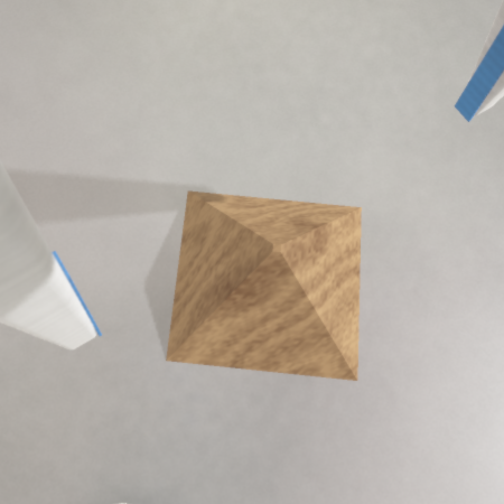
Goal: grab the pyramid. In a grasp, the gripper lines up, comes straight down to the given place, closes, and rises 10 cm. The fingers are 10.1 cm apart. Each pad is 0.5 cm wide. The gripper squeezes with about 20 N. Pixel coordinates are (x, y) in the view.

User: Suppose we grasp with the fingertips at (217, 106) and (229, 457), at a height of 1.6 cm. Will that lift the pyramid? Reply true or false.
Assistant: false
